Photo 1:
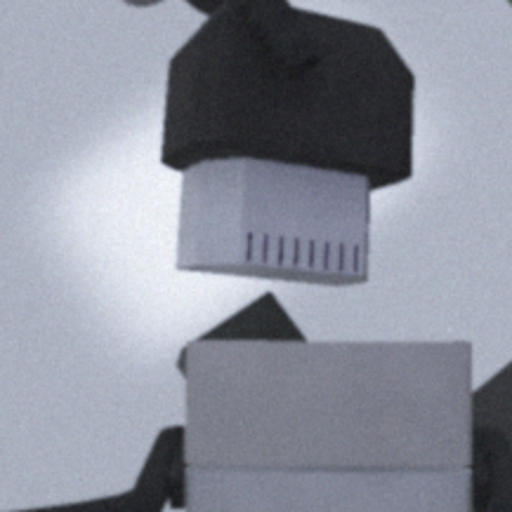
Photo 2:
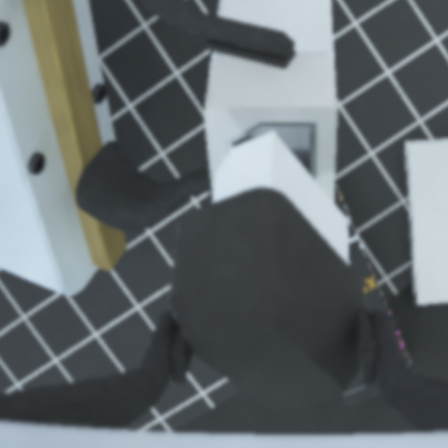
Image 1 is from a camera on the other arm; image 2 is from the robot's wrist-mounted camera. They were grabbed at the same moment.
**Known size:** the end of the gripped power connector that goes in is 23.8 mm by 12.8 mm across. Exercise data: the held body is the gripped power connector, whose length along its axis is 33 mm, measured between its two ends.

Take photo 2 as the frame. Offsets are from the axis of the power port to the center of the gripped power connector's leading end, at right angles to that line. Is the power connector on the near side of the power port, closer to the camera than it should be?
Yes
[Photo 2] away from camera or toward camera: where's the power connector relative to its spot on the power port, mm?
toward camera, 6.4 mm
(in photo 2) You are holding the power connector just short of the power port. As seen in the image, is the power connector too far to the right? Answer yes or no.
Yes
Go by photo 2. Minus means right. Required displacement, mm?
0.9 mm
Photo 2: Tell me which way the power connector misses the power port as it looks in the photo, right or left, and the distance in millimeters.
Right, 0.9 millimeters
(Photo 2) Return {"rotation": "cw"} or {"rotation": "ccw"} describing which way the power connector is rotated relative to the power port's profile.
{"rotation": "ccw"}
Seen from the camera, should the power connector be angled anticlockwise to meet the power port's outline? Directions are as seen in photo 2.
No
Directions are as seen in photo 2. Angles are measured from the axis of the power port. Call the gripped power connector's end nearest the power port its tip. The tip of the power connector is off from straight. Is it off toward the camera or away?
toward
